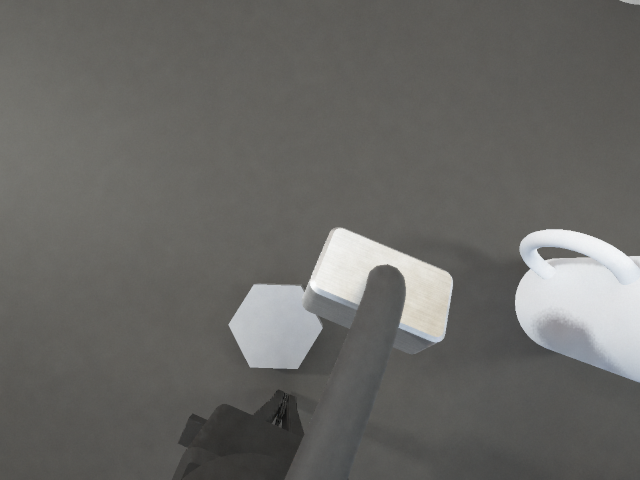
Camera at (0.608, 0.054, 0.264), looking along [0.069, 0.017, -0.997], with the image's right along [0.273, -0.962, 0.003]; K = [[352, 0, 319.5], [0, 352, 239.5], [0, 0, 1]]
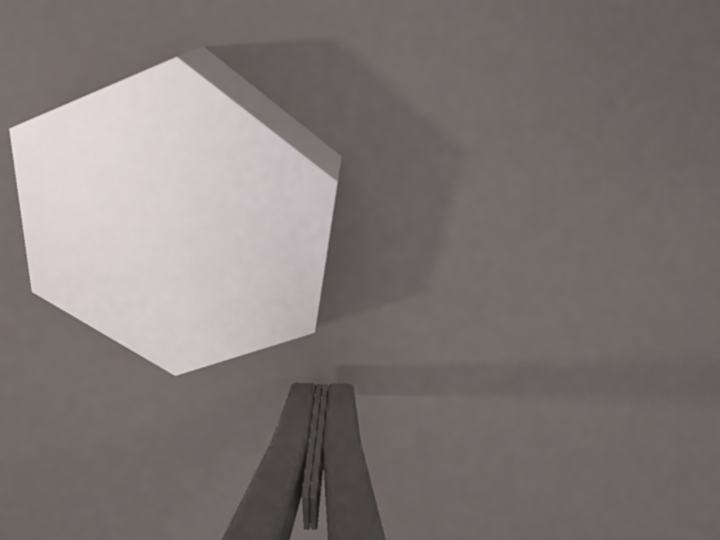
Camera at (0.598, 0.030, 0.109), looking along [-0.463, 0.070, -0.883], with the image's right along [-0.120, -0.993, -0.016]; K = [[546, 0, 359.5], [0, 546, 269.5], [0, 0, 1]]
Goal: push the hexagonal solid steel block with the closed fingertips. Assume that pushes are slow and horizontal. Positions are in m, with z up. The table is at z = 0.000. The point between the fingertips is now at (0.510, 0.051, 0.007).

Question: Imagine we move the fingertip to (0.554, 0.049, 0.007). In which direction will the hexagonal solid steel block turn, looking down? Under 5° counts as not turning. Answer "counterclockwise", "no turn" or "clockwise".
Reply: counterclockwise

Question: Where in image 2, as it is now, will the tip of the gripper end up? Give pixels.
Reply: (298, 234)

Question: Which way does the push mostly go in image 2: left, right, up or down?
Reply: up

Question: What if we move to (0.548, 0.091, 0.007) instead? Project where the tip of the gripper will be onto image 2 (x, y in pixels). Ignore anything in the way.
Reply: (112, 277)
